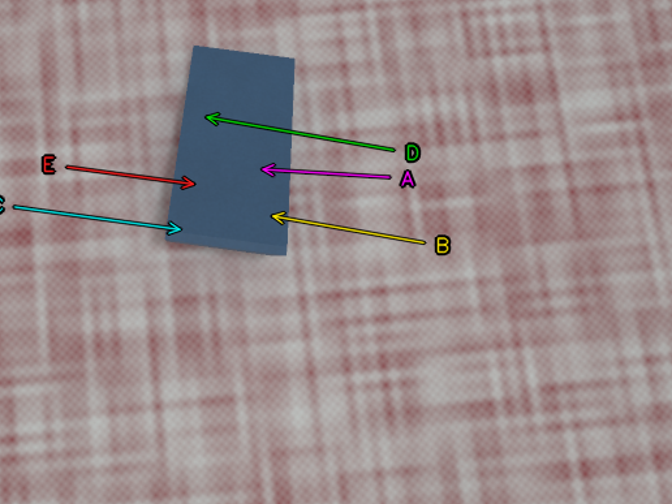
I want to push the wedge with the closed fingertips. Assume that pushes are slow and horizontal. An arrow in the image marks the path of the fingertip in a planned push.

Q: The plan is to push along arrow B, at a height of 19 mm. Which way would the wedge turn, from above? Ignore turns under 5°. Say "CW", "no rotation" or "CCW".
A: CW
